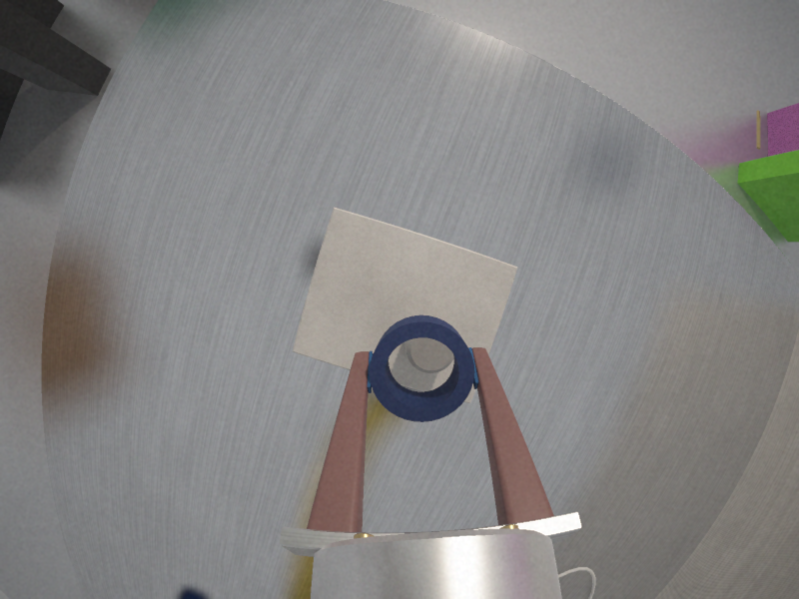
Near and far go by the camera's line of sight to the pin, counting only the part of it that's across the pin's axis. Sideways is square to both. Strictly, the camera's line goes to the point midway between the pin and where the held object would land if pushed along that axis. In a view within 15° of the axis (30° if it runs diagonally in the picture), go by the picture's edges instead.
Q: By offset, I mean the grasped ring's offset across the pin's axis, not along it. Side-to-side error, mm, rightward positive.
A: -6 mm

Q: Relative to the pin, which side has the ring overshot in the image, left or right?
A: Left

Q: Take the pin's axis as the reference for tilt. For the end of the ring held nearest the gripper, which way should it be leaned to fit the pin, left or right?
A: right

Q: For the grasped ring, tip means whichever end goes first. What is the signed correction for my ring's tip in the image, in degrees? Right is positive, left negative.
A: -3.9°

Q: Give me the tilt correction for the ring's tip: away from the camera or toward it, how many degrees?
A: Toward the camera, 2.4°

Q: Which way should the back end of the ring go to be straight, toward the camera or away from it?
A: Away from the camera, by 2.4°.
